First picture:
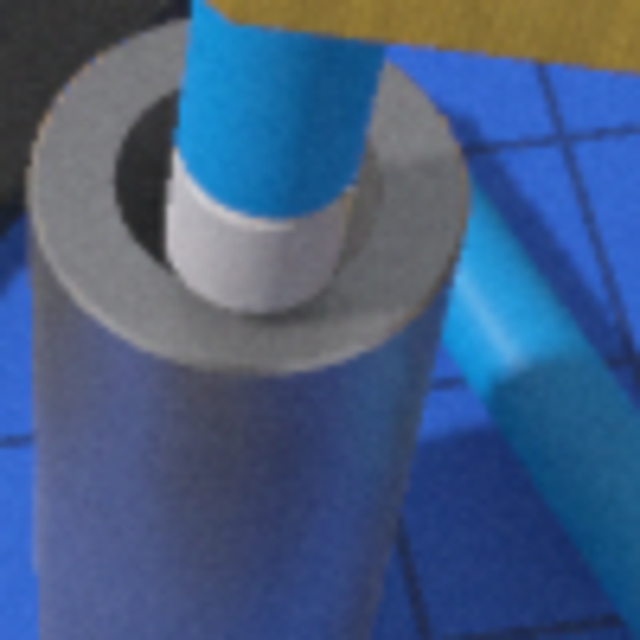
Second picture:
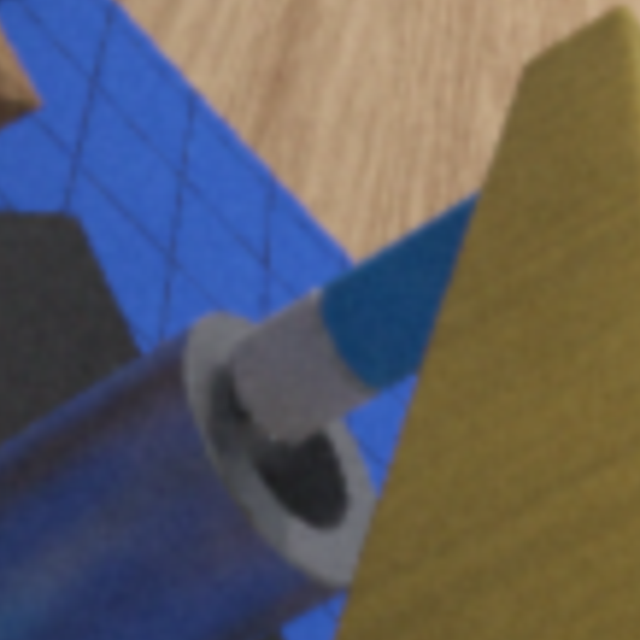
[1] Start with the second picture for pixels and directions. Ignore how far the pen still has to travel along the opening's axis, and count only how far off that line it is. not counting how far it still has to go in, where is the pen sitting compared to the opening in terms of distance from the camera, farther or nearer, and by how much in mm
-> nearer, 2.1 mm
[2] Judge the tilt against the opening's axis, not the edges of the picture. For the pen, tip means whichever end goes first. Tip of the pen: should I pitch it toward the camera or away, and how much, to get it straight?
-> Toward, 2°
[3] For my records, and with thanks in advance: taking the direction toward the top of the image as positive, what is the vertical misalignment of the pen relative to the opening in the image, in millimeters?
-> +4.9 mm
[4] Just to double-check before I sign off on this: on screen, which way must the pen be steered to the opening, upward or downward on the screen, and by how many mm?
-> Downward, 4.9 mm
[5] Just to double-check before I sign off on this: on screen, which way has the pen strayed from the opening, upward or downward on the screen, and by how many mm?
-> Upward, 4.9 mm
